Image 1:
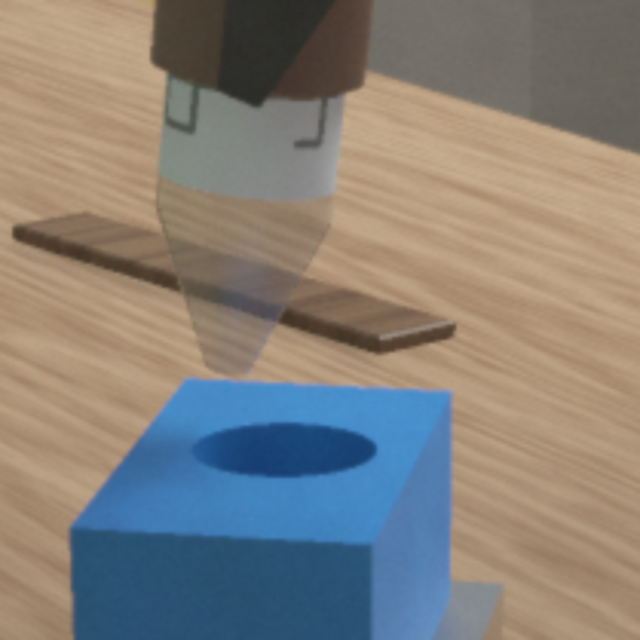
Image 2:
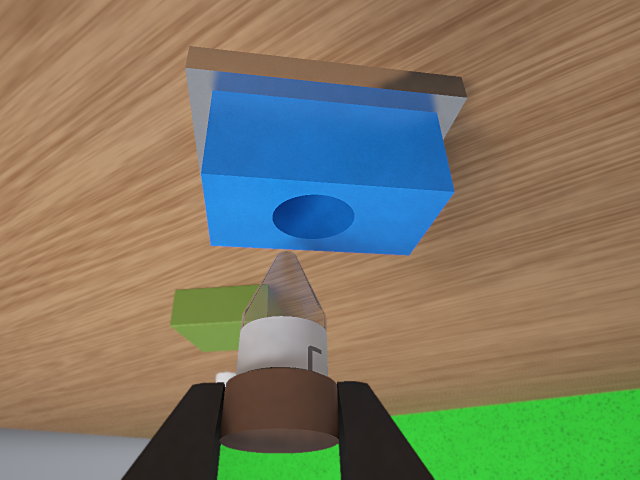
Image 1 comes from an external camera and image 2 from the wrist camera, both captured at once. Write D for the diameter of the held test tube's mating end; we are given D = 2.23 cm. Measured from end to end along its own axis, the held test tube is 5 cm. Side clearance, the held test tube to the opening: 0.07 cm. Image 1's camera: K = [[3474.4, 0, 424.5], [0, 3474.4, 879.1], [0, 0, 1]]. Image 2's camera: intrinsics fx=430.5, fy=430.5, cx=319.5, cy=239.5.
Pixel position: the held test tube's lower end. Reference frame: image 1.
(227, 369)
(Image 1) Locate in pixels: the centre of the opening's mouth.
(284, 449)
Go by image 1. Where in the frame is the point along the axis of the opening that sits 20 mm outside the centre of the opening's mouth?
(283, 294)
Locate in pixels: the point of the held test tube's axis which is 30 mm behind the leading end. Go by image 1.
(250, 135)
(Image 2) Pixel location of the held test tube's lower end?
(286, 256)
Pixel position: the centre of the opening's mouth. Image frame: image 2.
(313, 218)
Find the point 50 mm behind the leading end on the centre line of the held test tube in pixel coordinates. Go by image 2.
(279, 441)
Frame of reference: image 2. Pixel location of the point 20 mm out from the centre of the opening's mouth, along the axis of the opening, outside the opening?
(314, 282)
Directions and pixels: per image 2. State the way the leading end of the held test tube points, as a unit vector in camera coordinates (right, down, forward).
[-0.01, -0.81, 0.59]
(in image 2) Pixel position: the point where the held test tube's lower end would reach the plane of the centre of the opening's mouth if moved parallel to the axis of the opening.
(287, 232)
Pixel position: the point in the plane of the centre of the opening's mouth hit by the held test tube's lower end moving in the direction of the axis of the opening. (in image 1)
(228, 430)
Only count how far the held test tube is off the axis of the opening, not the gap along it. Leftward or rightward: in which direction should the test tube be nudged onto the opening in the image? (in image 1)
Rightward
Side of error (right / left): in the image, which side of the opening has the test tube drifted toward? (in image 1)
Left
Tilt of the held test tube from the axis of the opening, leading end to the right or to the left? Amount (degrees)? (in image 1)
Left, 6°
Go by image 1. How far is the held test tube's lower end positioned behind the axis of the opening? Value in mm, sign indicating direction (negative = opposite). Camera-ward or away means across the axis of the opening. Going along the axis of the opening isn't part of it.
8.4
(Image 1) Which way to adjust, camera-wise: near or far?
Near.
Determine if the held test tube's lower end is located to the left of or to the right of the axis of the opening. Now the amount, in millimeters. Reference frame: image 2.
Left, 7.8 mm
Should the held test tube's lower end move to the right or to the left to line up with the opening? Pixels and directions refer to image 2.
Right
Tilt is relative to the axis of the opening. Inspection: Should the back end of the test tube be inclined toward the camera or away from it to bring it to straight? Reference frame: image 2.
The back end should be inclined 6° away from the camera.
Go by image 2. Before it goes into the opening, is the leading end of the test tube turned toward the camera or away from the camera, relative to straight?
away
